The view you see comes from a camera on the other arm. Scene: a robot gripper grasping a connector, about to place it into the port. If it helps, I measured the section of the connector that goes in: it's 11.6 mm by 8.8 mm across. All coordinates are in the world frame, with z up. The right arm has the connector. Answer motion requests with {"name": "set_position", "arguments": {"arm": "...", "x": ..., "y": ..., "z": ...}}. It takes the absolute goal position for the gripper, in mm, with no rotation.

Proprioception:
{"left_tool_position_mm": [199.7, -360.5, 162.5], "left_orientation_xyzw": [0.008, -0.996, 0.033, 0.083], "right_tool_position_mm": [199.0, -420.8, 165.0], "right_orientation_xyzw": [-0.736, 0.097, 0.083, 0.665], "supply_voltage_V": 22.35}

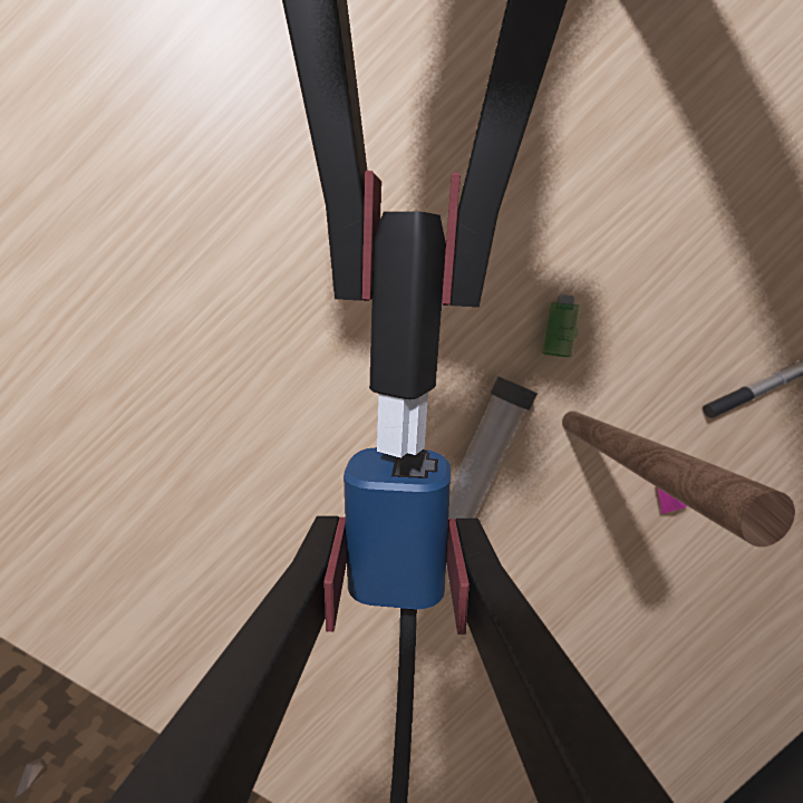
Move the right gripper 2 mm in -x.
{"name": "set_position", "arguments": {"arm": "right", "x": 197.0, "y": -420.8, "z": 165.0}}
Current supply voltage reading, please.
22.35 V
